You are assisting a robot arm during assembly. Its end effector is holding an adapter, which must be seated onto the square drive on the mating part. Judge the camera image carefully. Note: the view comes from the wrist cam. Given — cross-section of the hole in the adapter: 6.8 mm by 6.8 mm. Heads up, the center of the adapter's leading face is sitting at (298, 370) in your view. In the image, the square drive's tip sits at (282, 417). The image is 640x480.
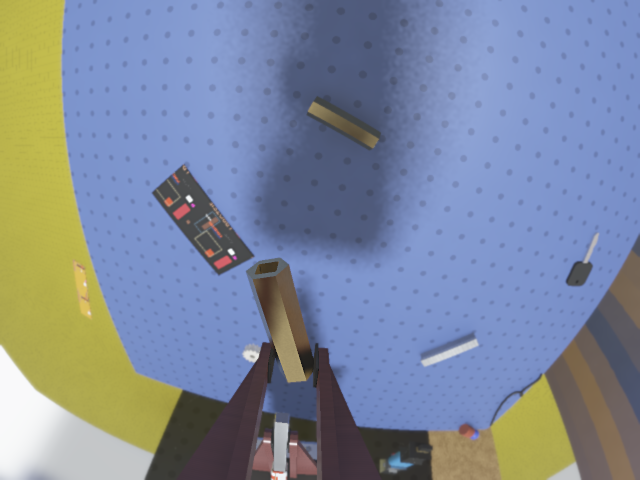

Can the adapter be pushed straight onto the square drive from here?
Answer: Not yet. Swing the adapter's back end 16° to the right, pivoting on its leading end. Shift the adapter 4.9 mm to the left and 1.6 mm nearer to the camera. Then push it straight on.
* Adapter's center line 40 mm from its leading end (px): (270, 281)
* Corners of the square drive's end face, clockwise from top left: (275, 411), (289, 412), (288, 424), (274, 422)
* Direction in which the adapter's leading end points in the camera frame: [0.18, 0.90, 0.39]
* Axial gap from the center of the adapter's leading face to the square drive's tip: 31.1 mm
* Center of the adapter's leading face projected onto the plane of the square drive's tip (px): (293, 415)
